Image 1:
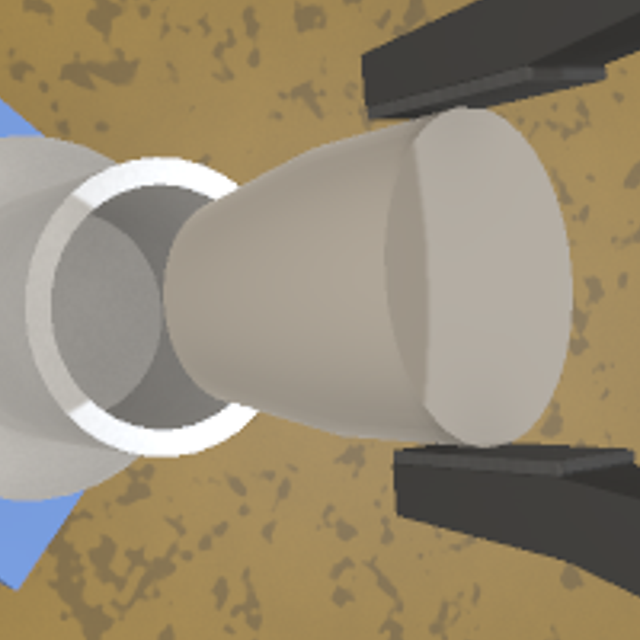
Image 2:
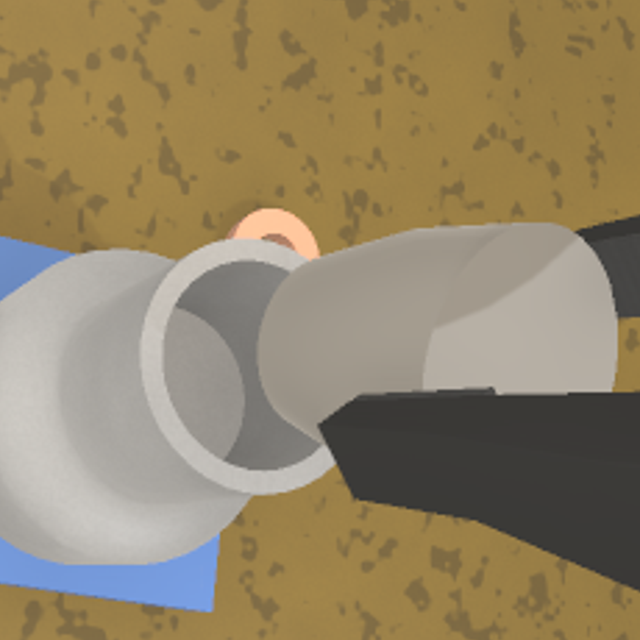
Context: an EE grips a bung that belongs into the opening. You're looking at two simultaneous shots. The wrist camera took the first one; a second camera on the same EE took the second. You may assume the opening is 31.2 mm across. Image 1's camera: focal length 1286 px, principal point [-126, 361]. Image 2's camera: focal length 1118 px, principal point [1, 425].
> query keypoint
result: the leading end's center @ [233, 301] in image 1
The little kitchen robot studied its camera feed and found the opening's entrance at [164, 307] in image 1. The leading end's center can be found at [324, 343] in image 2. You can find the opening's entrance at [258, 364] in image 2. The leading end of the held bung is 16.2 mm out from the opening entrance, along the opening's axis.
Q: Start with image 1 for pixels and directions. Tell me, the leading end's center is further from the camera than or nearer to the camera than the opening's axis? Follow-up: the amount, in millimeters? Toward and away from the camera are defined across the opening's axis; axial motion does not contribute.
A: 0 mm
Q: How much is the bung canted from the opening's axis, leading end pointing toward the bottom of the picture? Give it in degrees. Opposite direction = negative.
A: 1
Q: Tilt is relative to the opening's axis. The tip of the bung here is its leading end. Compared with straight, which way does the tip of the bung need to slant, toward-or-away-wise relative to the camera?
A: Away from the camera
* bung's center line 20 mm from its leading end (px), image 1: [390, 285]
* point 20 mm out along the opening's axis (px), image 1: [251, 300]
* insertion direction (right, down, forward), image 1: [-0.27, 0.00, 0.96]
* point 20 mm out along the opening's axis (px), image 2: [341, 338]
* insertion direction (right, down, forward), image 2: [-0.32, 0.12, 0.94]
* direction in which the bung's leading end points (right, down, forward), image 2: [-0.49, -0.17, 0.86]
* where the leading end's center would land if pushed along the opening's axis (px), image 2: [258, 364]
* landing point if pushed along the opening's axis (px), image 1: [164, 306]
